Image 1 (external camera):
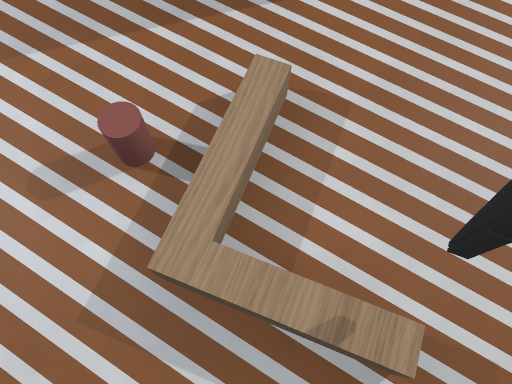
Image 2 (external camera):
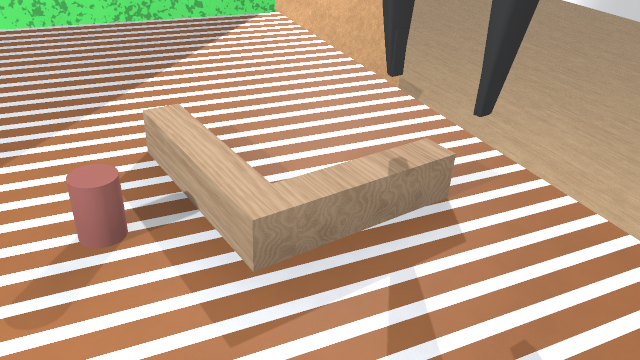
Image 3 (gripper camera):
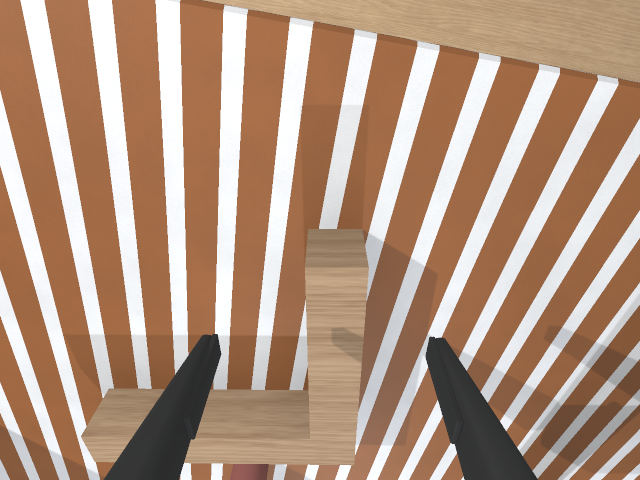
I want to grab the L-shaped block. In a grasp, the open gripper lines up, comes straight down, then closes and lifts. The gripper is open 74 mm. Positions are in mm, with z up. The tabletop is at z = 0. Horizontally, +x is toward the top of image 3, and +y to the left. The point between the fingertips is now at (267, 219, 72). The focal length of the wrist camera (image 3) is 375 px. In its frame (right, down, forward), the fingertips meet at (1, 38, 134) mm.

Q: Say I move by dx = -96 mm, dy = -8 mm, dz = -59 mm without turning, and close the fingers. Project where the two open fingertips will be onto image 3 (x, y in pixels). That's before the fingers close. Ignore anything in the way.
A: (276, 384) and (394, 386)

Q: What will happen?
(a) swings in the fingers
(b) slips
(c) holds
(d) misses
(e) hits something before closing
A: c

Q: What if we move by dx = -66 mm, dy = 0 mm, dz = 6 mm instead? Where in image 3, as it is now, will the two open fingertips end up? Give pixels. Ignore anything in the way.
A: (237, 462) and (407, 465)

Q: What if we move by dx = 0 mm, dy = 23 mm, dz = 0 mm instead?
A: (156, 342) and (362, 345)

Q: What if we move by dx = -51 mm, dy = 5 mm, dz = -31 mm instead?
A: (238, 370) and (386, 372)

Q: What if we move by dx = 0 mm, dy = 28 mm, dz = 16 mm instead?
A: (122, 379) and (351, 383)
